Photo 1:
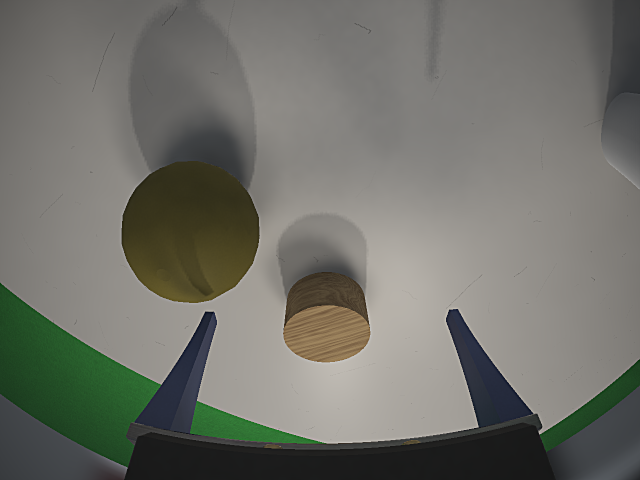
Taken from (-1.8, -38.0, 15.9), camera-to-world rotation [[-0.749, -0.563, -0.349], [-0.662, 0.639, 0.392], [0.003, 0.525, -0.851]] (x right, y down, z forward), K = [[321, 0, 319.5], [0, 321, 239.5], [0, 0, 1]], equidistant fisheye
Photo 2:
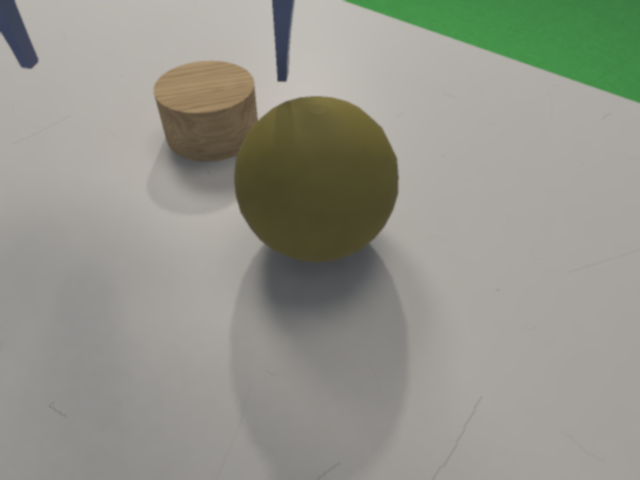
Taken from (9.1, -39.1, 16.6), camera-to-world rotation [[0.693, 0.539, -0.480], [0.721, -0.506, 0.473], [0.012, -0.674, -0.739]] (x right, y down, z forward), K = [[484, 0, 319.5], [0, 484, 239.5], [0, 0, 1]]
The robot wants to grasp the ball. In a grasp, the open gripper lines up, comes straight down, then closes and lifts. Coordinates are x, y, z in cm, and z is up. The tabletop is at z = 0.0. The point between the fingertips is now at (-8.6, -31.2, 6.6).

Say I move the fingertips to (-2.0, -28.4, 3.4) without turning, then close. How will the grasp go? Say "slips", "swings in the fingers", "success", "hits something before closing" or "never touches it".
success
